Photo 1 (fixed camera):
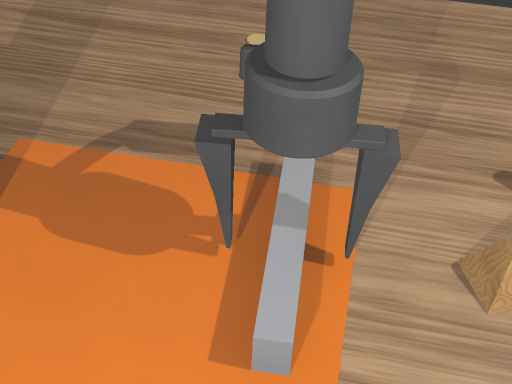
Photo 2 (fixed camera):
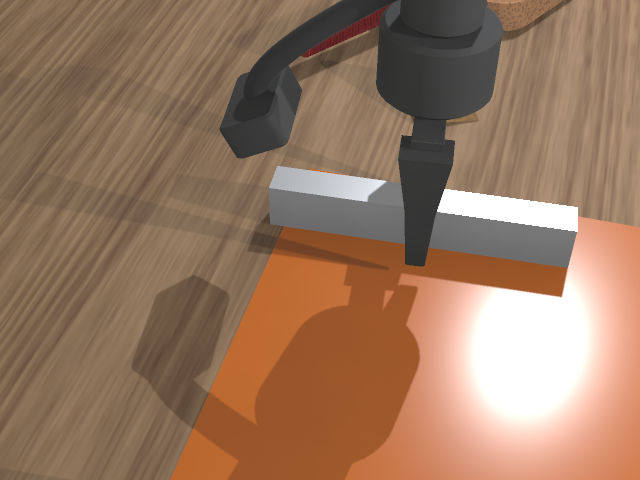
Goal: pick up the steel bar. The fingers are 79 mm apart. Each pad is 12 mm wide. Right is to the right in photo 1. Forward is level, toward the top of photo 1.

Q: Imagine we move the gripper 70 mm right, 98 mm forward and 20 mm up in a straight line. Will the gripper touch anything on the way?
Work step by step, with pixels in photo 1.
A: Path of the gripper's tip: (287, 248) to (375, 142)
Height above the table: 10 mm to 31 mm
After 60 mm, a finger hits the steel bar at (279, 183).
Answer: Yes
